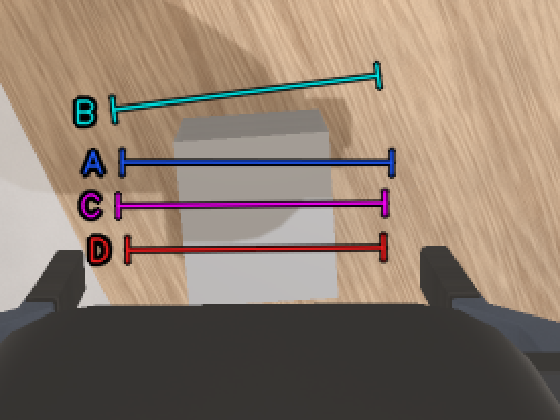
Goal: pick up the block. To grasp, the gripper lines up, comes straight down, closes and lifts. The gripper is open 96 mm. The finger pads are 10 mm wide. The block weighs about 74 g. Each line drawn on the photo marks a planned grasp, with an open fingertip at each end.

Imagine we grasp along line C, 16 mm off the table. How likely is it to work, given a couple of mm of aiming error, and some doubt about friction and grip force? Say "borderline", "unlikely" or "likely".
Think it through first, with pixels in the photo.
Open fingertips: (117, 205) and (384, 203)
Way in: clear.
The fingers overlap it by 10 mm from their tips.
Width at the pads: 52 mm
Once gripped, the pads press on it head-on.
Weight: about 74 g
Center of mass: (256, 203), 1 mm horizontally from the middle of where it's gripped
The pads can hold that.
Answer: likely
